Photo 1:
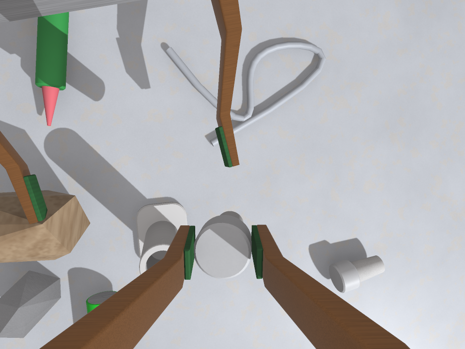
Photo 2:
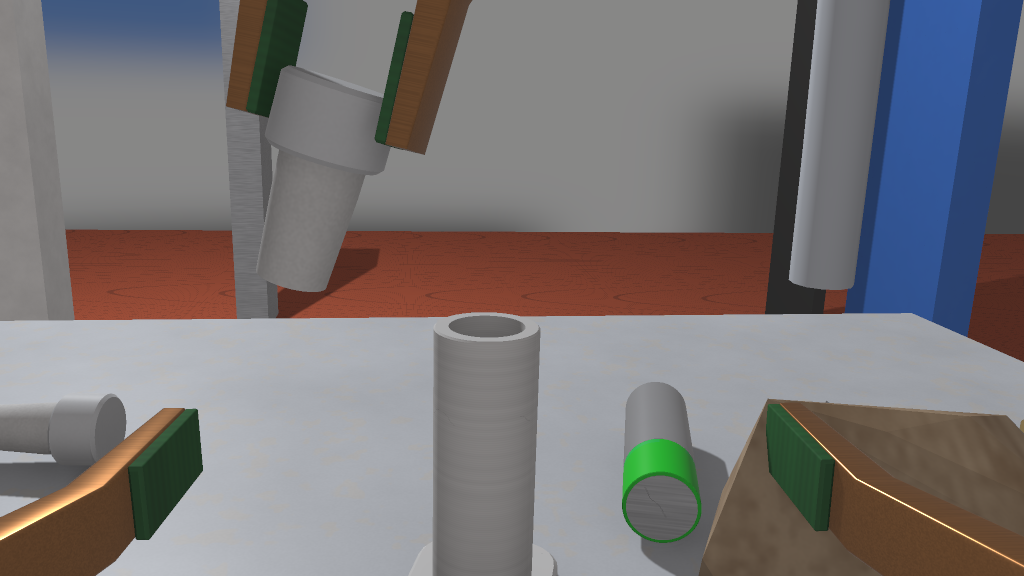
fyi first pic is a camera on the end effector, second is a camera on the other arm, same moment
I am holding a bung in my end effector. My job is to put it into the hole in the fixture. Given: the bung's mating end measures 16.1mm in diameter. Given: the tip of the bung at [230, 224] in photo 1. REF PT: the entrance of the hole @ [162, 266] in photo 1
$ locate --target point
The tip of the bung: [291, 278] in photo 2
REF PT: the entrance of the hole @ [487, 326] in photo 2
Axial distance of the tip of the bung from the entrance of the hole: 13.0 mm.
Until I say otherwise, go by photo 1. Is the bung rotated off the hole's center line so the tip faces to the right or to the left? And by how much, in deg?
17° right
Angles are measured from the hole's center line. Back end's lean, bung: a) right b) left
b
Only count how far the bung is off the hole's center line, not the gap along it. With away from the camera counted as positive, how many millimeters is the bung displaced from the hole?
-11 mm
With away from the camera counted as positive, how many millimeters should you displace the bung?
11 mm
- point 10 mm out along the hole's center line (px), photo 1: [162, 273]
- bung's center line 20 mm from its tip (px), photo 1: [226, 236]
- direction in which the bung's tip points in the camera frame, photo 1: [0.07, -0.12, 0.99]
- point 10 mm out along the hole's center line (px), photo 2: [488, 281]
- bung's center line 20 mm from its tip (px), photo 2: [318, 180]
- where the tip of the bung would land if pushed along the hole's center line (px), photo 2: [294, 342]
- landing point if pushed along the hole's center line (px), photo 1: [225, 219]
